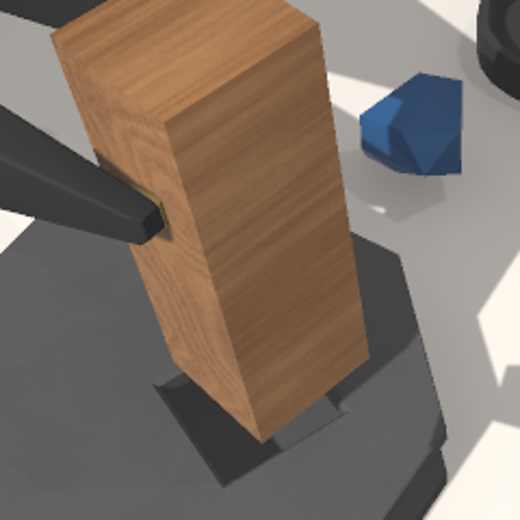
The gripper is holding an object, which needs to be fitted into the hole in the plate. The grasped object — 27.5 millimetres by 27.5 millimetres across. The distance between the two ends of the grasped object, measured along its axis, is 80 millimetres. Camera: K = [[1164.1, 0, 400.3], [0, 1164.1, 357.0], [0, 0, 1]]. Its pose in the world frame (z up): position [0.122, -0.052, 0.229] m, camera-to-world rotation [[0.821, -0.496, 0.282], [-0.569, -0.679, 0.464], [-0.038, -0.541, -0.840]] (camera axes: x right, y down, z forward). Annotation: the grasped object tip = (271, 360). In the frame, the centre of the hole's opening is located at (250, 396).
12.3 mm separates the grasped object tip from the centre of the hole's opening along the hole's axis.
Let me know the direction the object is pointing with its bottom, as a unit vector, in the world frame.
[-0.01, -0.07, -1.00]
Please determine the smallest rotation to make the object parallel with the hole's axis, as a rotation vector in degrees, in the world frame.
[4, -1, 0]
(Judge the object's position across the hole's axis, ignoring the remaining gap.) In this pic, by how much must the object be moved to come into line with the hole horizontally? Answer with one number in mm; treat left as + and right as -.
+6.0 mm
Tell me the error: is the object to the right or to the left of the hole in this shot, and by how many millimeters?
To the right, 6.0 millimeters
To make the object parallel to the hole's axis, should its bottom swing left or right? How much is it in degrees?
left, 1 deg
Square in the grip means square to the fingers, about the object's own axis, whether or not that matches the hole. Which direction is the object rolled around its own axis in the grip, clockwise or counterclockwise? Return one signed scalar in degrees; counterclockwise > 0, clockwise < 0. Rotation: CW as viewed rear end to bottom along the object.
-11
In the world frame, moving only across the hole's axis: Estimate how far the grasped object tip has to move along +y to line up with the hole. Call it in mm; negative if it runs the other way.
+2.6
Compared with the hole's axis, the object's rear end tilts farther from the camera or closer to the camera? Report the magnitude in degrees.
farther, 4 deg
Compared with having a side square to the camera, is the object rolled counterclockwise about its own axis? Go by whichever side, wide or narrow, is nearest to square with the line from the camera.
yes
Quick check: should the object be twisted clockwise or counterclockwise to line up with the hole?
clockwise
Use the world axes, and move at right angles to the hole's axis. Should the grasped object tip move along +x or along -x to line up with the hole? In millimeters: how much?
-x, 5.4 mm
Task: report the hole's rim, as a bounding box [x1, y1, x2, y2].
[157, 318, 344, 482]
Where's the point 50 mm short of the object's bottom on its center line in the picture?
(222, 178)
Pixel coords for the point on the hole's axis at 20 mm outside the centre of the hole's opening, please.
(234, 343)
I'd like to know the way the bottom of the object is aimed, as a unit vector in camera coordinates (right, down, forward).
[0.07, 0.59, 0.80]
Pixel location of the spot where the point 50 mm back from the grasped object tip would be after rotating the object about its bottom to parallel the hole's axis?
(230, 192)
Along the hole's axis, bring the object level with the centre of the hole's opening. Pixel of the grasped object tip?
(279, 392)
